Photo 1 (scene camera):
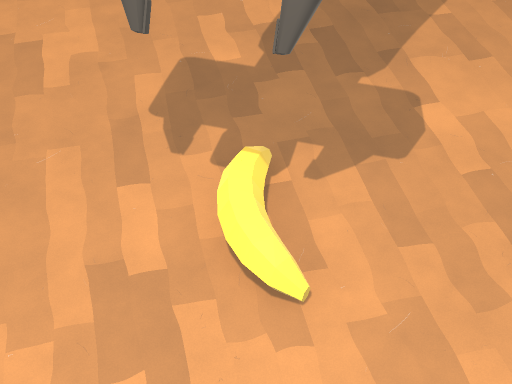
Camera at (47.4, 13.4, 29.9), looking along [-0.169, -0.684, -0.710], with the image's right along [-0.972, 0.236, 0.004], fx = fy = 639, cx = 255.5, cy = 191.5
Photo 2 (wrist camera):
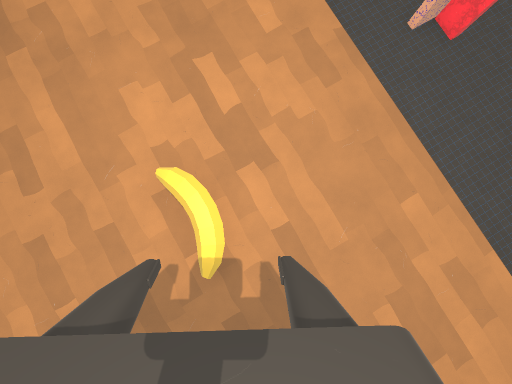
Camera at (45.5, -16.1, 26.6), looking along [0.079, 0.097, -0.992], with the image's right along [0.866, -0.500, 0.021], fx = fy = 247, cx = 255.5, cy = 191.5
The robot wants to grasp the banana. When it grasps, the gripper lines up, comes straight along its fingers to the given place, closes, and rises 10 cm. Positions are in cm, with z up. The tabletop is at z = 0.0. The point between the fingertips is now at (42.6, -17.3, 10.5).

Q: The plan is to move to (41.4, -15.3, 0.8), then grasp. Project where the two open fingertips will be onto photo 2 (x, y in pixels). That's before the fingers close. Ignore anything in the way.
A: (175, 236) and (247, 235)

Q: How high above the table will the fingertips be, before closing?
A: 0.8 cm

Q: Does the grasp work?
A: Yes.
